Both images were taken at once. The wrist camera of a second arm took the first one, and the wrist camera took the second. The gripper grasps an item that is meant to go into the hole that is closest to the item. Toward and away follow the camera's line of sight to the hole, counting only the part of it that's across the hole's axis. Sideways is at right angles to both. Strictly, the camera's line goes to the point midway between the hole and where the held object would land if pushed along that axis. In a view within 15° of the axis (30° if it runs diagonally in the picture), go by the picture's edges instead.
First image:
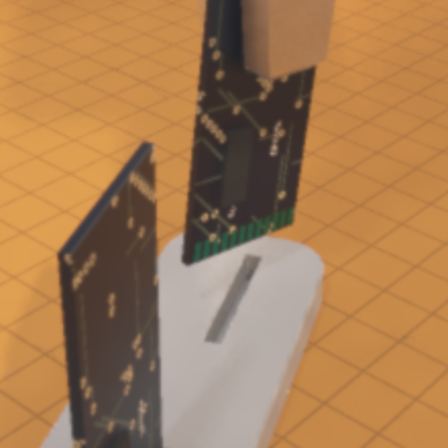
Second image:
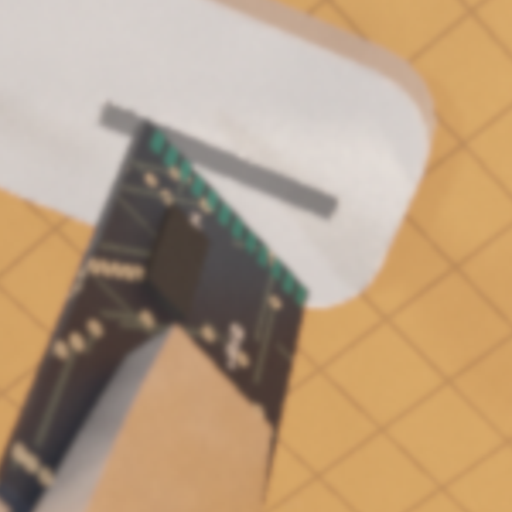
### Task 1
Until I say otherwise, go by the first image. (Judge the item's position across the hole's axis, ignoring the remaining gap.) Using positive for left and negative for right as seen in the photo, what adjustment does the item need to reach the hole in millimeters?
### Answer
+0.8 mm

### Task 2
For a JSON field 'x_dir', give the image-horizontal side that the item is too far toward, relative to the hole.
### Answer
right

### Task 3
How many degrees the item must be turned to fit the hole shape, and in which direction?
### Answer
31° counterclockwise

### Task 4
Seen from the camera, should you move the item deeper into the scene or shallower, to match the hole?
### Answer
Shallower

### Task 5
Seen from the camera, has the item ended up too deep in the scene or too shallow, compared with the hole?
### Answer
Too deep

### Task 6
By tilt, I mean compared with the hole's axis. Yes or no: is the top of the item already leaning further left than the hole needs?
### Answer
no

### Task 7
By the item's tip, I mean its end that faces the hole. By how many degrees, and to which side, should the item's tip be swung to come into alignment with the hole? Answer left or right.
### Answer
5 degrees, right

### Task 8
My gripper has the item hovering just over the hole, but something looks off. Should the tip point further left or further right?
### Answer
Further right.

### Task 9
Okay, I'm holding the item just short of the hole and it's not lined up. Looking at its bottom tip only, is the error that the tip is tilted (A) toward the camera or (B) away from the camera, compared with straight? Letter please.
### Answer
A

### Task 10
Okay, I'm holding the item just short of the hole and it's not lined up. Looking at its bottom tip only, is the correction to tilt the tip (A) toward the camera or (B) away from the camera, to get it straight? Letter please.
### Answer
B
